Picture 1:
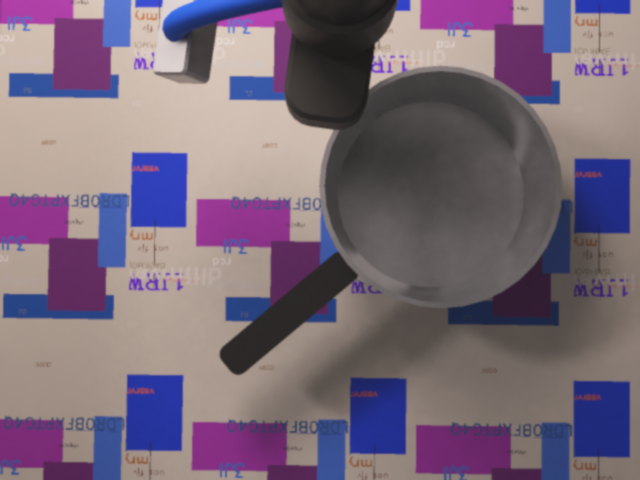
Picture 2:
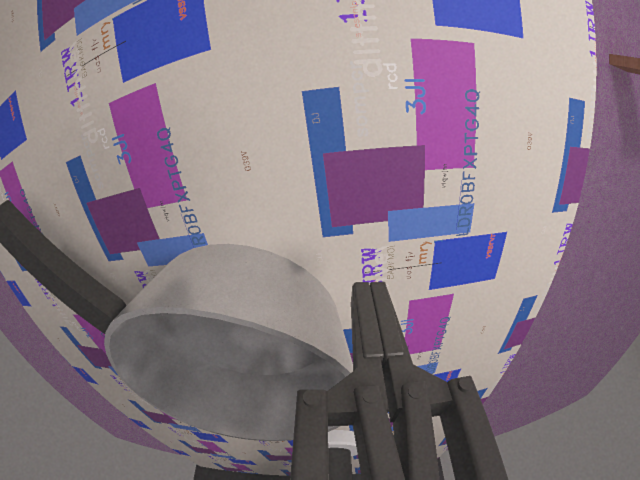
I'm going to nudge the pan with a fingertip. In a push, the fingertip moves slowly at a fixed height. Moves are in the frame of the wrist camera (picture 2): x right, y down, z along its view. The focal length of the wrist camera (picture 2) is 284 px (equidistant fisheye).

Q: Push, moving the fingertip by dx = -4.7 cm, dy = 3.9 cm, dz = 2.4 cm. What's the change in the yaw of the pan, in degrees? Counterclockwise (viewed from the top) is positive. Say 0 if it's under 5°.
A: 0

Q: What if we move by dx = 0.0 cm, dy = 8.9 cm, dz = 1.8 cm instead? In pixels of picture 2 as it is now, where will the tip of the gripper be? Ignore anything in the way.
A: (354, 442)

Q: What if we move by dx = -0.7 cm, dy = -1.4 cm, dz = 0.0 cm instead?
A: (349, 259)

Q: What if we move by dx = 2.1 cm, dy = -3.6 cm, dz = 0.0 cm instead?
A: (419, 204)

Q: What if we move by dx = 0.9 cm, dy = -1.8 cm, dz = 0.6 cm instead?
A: (388, 249)

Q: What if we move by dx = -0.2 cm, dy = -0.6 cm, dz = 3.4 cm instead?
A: (353, 269)

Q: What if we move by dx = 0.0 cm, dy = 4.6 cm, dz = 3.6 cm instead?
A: (354, 362)
